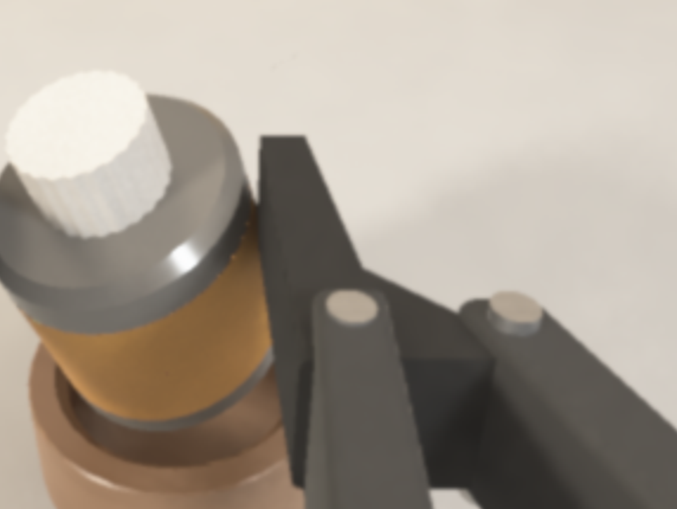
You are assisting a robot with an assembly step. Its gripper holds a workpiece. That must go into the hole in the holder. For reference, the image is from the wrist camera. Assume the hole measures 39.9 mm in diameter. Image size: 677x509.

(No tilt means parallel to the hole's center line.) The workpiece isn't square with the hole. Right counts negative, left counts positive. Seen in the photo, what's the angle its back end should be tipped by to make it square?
-13°

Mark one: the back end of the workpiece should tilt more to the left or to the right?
right

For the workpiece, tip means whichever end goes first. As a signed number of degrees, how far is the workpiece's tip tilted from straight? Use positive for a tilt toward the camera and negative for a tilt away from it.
-15°

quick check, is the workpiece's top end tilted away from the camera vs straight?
no

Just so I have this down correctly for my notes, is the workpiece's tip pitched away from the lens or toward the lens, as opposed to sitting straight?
Away
